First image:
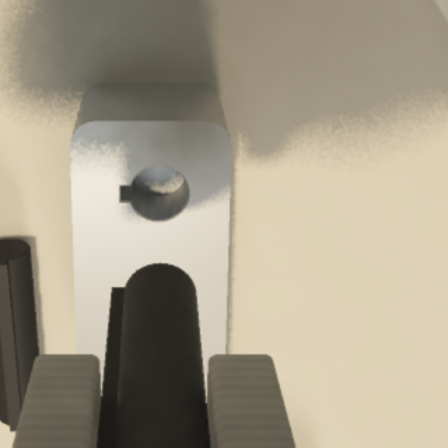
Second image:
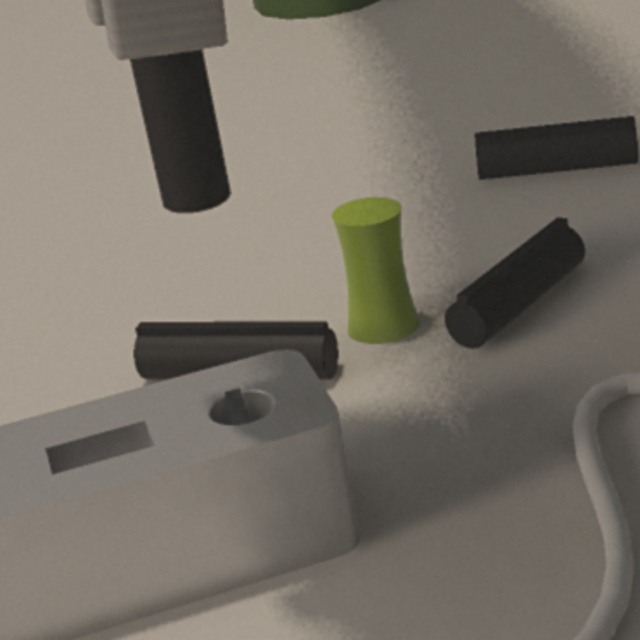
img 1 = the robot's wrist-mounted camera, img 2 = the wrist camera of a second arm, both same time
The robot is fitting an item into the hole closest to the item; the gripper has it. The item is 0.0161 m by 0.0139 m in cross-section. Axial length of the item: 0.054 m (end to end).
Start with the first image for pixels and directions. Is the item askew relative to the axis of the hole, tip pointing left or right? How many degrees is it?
0 deg
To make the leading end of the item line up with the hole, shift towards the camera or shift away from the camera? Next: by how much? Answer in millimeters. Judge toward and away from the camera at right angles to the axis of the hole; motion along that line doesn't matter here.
0.0 mm
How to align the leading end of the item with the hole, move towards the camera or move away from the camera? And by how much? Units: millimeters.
0.0 mm
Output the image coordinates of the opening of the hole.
(159,193)
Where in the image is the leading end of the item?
(160,294)
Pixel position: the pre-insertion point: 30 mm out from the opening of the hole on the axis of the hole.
(159,250)
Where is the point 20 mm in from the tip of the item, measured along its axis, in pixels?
(160,354)
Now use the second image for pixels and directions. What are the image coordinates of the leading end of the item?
(197,200)
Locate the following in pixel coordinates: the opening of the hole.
(241,407)
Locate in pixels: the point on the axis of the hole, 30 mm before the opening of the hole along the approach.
(215,283)
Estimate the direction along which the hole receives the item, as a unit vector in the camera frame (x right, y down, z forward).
[0.12, 0.85, 0.52]
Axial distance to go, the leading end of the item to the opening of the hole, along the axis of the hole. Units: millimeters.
48.5 mm
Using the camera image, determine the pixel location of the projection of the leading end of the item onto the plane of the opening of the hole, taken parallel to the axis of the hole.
(241,407)
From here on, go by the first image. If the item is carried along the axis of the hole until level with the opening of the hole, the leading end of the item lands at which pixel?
(158,193)
